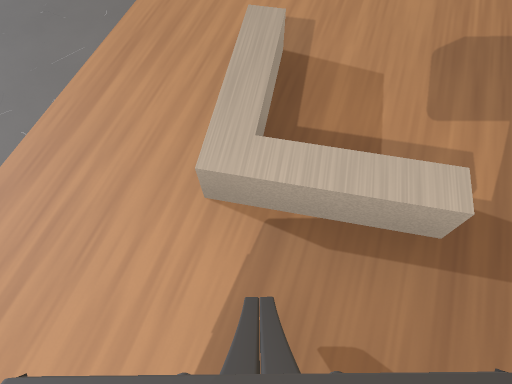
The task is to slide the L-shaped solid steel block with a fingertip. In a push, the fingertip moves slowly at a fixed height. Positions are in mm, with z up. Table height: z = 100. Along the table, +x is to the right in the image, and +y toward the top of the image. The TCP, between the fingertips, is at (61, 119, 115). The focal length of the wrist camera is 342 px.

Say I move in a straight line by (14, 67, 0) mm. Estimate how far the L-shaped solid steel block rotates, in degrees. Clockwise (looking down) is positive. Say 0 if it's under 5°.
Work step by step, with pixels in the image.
The push goes from (259, 301) to (289, 155).
In the image, it goes mostly up.
The center of mass is at (290, 134).
The push's line passes through the center of mass.
Pushing up, through the center of mass, slides it with almost no turn.
Answer: 0

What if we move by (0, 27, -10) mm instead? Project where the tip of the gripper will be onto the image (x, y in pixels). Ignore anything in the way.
(259, 242)
